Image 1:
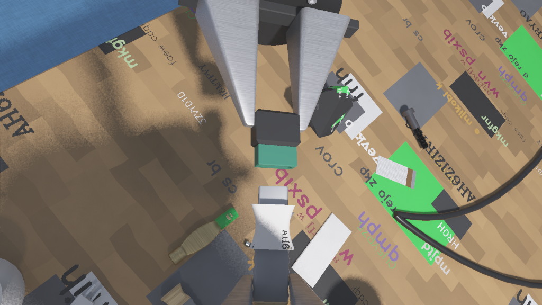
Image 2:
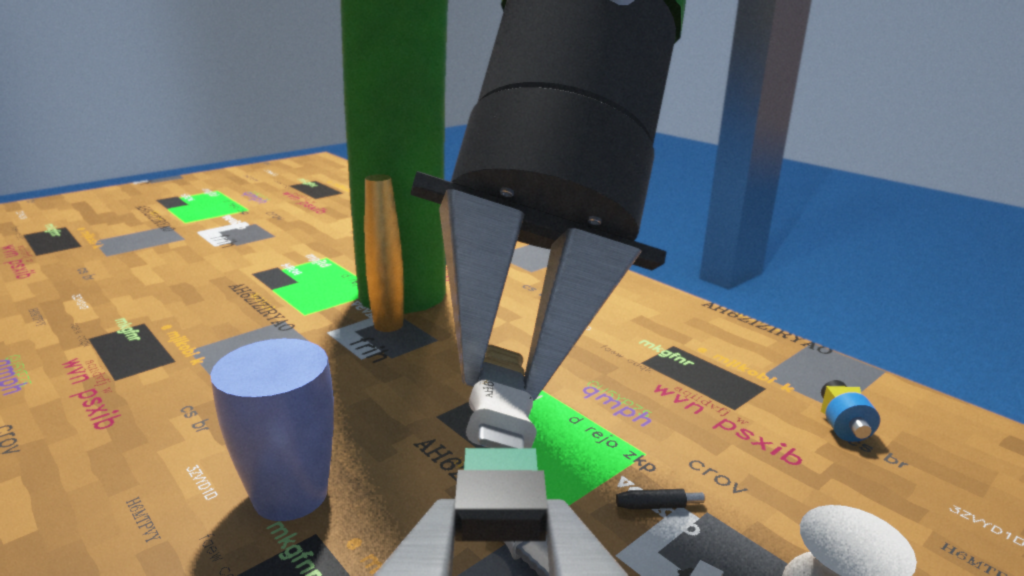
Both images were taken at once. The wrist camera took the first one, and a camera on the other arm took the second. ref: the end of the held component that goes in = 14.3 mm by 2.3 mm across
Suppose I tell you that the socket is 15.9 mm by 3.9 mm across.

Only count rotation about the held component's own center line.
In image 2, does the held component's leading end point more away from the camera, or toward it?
toward
